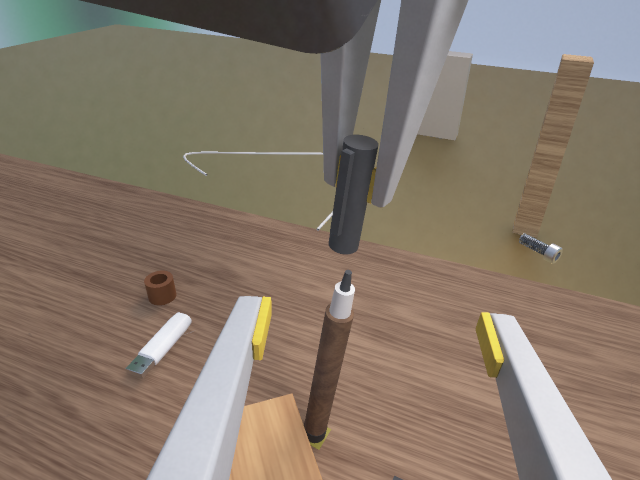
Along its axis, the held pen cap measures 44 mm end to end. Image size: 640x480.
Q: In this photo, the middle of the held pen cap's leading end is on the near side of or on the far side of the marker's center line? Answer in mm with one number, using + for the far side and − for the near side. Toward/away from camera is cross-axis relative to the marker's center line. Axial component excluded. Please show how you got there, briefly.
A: Leading end at [343, 245], marker at [348, 272]
Gap along the axis ≈ 8.9 mm
Pushed straight on, it lands at [340, 262]
Its miss has a component of 7.4 px to the far side
Scale that way ≈ 1.58 px/mm
Offset = 7.4 / 1.58 = 4.7 mm
Answer: 4.7
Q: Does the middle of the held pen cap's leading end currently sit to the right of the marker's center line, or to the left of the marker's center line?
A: left
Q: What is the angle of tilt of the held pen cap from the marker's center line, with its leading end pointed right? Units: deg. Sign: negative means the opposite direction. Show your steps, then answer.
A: Leading end at [343, 245]
30 mm back along its center line: [354, 179]
If it were straight, that would be at [356, 179]
The difference has a component of 1.6 px left
At about 2.8 px/mm, that's 1.6 / 2.8 = 0.6 mm
Its rear end leans asin(0.6 / 30) = 1° that way, so its leading end points right
Answer: 1
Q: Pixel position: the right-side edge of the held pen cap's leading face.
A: [358, 248]
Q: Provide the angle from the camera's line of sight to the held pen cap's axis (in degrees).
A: 54°
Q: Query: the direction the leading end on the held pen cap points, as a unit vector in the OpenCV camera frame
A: [-0.11, 0.80, 0.59]
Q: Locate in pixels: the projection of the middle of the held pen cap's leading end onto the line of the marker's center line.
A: [352, 254]
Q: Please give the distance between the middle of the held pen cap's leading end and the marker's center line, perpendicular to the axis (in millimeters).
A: 6.2 mm
